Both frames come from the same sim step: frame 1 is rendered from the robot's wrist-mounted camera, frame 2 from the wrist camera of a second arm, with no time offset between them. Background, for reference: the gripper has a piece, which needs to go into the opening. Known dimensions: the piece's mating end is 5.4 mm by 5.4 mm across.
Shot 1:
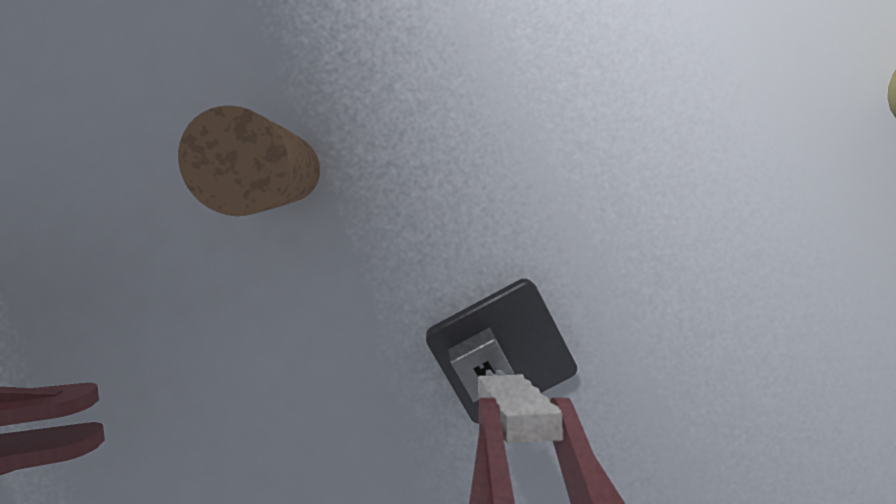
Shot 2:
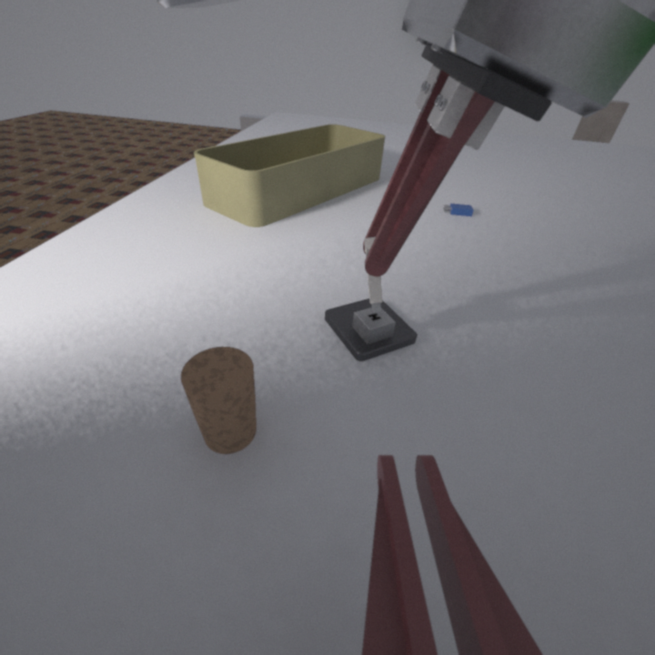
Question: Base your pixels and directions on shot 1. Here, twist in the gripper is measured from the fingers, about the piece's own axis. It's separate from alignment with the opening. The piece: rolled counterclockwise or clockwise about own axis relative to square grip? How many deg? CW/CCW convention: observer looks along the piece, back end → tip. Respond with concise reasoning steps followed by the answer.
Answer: Across its tip, its midline runs from (486, 377) to (500, 376)
Square in the fingers, that would run from (486, 377) to (500, 377)
So it's rolled about 1° counterclockwise
Answer: 1 deg counterclockwise
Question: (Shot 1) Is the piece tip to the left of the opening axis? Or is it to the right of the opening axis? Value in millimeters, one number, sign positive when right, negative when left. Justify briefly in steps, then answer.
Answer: Tip at (493, 377), opening at (484, 371)
Gap along the axis ≈ 2.7 mm
Pushed straight in, it lands at (492, 373)
Its miss has a component of 6.4 px right
Scale that way ≈ 2.67 px/mm
Offset = 6.4 / 2.67 = 2.4 mm
Answer: 2.4
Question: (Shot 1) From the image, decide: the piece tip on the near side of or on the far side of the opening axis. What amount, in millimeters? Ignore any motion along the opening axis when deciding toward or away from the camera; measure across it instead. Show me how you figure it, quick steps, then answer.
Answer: Shot 1: tip at (493, 377), opening at (484, 371)
Shot 2: tip at (376, 310), opening at (374, 316)
Let g be the gap along the axis, d the offset away from shot 1's camera, and s the offset to the right in shot 1
s ≈ 2.4 mm
In shot 1 it looks 2.9 mm out along the axis: 0.46 g + 0.89 d - 0.01 s = 2.9
In shot 2 it looks 4.0 mm out along the axis: 0.8 g + 0.3 d + 0.53 s = 4.0
Solving: g = 2.7 mm, d = 1.9 mm
Answer: 1.9 mm to the far side
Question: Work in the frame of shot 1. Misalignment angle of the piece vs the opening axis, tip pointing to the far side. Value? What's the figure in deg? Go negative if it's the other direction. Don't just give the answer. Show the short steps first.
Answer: Tip at (493, 377)
30 mm back along its center line: (517, 406)
If it were straight, that would be at (511, 425)
The difference has a component of 15.2 px to the near side
At about 3.07 px/mm, that's 15.2 / 3.07 = 5.0 mm
Its back end leans asin(5.0 / 30) = 10° that way, so its tip points to the far side
Answer: 10
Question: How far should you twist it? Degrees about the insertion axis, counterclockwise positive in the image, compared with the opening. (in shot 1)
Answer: +28
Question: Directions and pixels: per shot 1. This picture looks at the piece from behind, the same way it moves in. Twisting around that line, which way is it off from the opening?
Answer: Clockwise.
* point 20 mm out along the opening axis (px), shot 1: (494, 399)
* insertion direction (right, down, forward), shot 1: [-0.04, -0.17, 0.98]
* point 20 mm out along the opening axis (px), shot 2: (379, 290)
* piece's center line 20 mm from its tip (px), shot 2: (374, 283)
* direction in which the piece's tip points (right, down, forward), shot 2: [0.14, 0.80, 0.59]
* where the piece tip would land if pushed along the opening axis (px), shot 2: (375, 314)
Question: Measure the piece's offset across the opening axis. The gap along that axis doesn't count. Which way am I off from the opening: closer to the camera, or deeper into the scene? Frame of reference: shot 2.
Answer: Deeper into the scene.
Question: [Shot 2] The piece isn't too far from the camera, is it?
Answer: Yes, it is.
